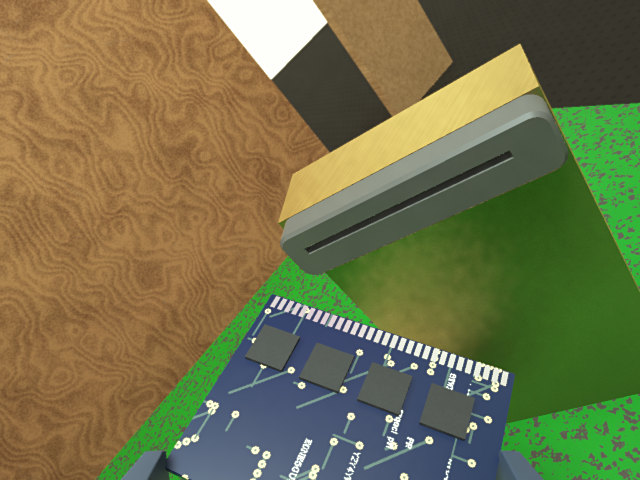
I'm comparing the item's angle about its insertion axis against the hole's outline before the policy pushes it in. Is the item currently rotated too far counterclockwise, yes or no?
No.
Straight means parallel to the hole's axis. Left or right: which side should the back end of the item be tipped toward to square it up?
Right
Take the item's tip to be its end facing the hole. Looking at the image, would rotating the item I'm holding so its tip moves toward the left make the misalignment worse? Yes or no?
No
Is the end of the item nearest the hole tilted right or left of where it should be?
right
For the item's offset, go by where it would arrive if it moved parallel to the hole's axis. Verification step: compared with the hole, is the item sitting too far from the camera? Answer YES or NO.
YES
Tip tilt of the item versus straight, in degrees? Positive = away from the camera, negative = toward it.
-3.1°
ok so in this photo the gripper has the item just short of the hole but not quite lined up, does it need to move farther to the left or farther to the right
farther to the right
